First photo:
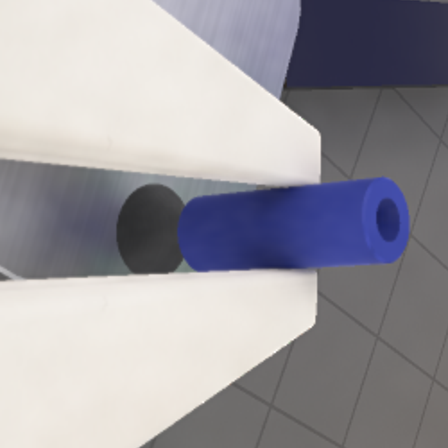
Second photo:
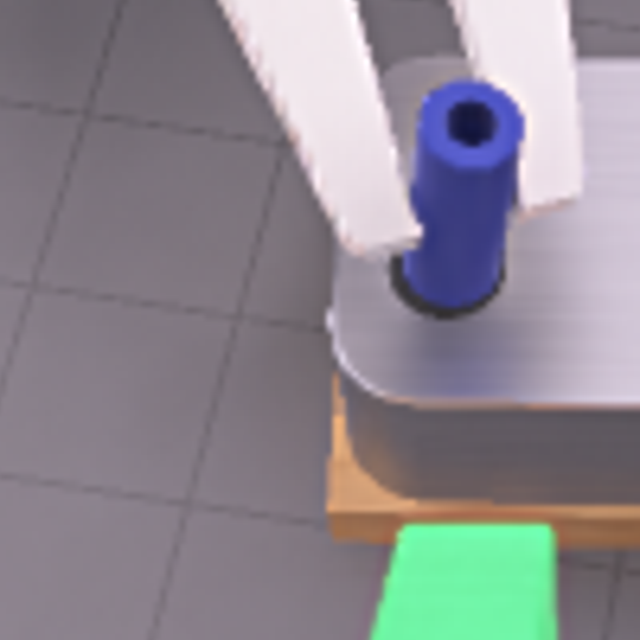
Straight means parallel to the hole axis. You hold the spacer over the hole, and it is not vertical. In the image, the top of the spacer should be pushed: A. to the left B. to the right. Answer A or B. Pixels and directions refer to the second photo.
A
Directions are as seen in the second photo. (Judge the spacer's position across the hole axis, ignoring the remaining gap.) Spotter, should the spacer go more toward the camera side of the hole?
No
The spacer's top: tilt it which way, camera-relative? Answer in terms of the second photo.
Away from the camera.
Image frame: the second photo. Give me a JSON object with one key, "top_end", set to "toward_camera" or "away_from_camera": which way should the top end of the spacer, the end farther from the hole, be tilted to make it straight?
{"top_end": "away_from_camera"}
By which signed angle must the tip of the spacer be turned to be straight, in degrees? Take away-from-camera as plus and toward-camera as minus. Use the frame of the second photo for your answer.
-3°
